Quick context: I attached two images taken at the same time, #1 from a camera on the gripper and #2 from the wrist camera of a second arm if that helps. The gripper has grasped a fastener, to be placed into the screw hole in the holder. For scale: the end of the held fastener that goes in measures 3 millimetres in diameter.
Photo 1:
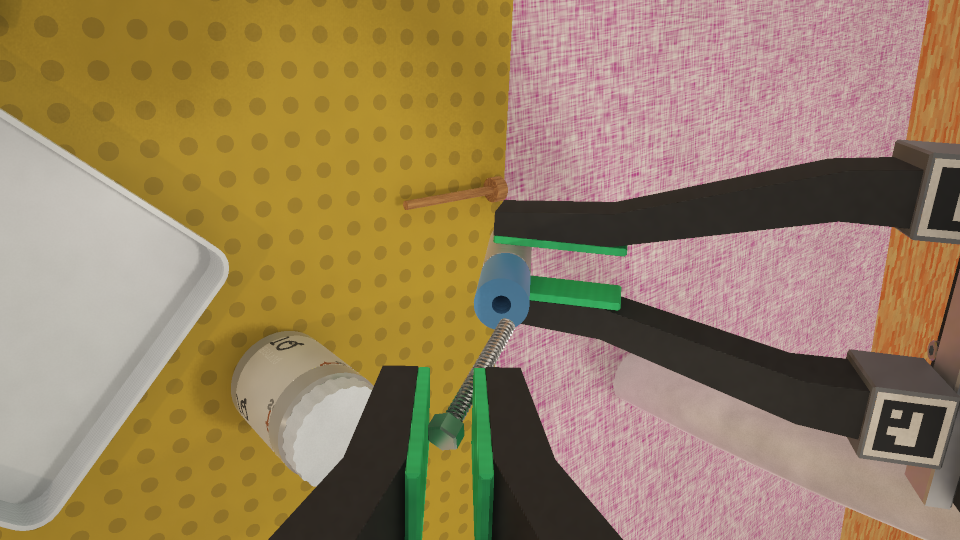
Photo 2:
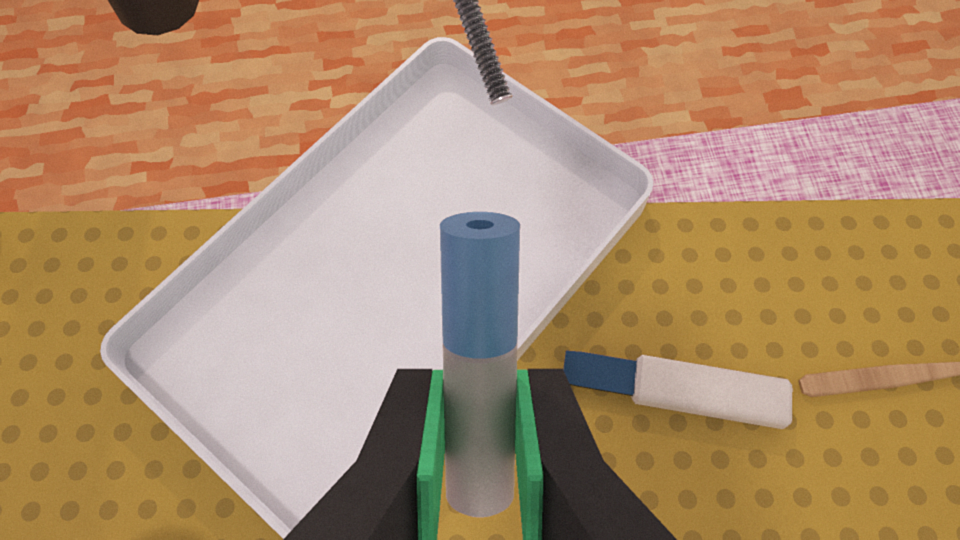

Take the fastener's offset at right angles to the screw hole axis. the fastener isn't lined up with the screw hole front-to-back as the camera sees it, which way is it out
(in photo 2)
forward, toward the camera
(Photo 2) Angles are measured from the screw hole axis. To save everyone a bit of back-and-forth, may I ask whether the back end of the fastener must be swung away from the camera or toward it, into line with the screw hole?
Toward
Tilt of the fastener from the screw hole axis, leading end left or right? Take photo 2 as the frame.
right
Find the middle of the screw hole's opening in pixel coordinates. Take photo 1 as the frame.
(501, 304)
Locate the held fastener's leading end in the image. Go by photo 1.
(507, 324)
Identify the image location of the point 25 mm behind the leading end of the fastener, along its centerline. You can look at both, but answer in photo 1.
(445, 432)
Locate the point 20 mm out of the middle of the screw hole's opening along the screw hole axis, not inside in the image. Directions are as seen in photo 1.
(495, 346)
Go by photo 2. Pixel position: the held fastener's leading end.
(501, 101)
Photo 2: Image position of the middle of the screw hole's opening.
(479, 224)
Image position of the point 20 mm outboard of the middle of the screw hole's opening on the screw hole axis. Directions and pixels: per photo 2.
(479, 70)
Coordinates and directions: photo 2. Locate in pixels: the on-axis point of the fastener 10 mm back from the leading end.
(473, 22)
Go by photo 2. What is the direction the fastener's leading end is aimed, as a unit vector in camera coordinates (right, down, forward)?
[0.34, 0.94, 0.07]
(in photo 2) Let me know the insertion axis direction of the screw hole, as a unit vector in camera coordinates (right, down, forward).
[0.00, 0.92, 0.40]
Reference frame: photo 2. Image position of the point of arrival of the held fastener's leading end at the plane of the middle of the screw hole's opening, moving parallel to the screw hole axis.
(500, 228)
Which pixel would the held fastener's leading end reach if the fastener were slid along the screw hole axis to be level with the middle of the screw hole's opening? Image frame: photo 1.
(511, 292)
